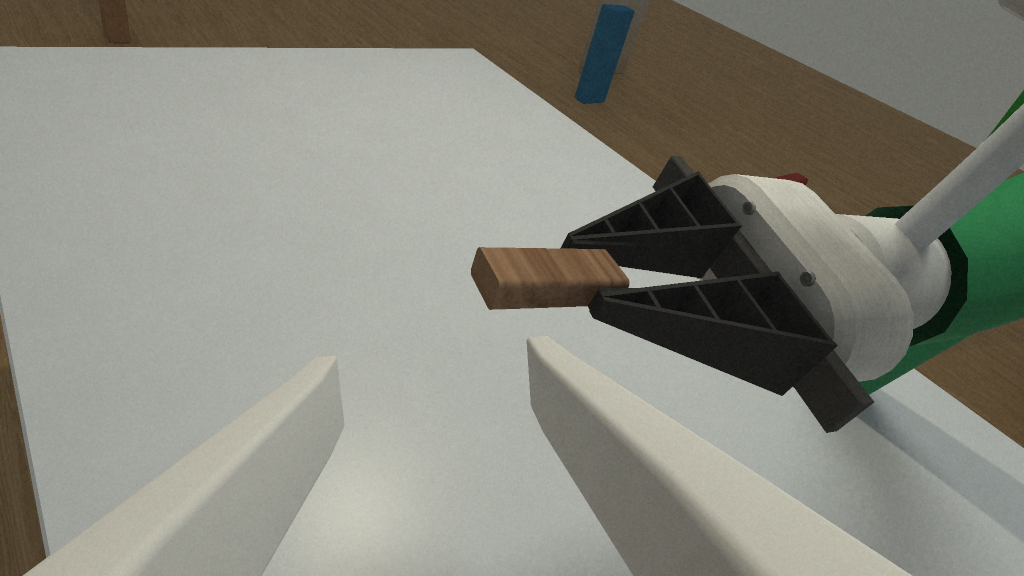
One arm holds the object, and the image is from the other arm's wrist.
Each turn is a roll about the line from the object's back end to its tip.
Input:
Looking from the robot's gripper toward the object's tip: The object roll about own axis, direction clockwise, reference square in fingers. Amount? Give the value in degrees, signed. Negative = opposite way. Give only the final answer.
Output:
8
